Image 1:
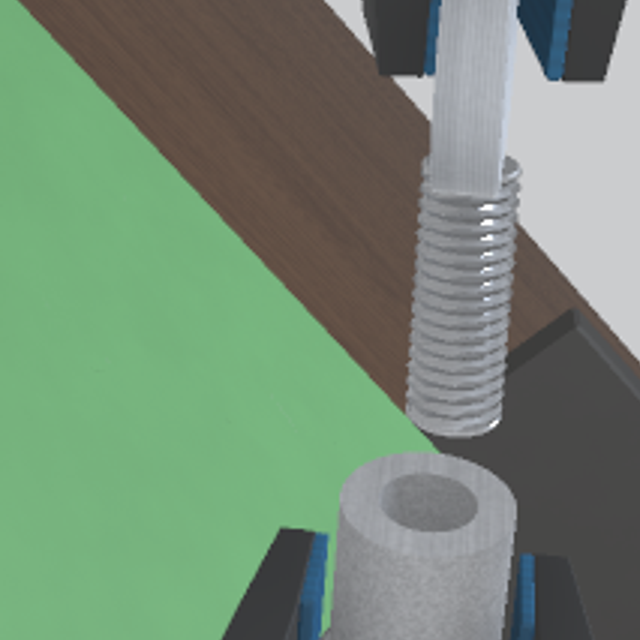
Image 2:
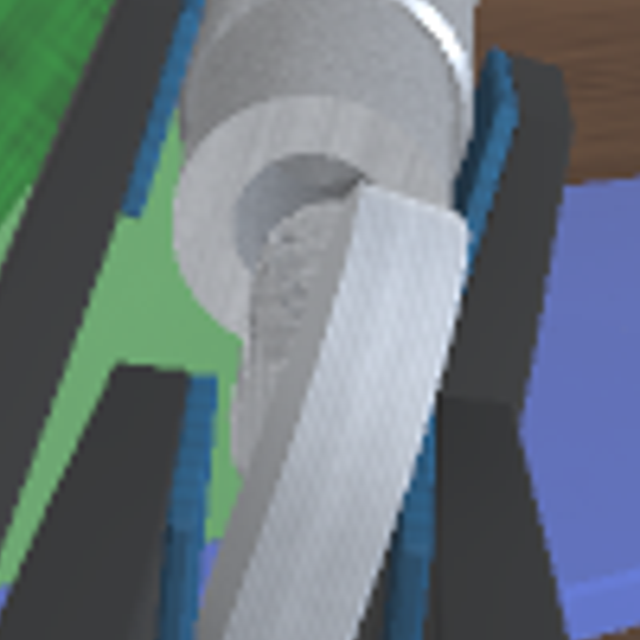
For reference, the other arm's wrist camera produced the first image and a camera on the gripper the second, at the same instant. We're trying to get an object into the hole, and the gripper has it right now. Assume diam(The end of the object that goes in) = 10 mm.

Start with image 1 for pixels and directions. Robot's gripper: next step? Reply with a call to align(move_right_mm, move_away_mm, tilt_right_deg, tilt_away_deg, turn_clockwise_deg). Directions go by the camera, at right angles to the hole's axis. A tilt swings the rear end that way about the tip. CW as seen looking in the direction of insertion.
align(-1.6, -1.6, 1, -5, 0)
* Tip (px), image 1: (453, 416)
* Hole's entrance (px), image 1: (428, 502)
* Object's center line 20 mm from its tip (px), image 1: (466, 232)
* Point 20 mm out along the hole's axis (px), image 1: (445, 332)
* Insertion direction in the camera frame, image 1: [-0.08, 0.92, 0.38]
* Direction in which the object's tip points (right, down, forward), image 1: [-0.06, 0.95, 0.30]
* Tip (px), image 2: (335, 273)
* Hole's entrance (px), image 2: (310, 227)
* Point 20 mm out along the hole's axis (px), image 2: (294, 363)
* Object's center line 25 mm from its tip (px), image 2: (317, 424)
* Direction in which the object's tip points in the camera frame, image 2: [0.04, -0.11, 0.99]
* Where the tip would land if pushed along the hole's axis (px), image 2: (341, 212)
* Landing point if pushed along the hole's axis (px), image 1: (444, 494)

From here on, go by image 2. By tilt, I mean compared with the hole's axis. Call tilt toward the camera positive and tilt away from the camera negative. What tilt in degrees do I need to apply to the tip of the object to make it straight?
+5°
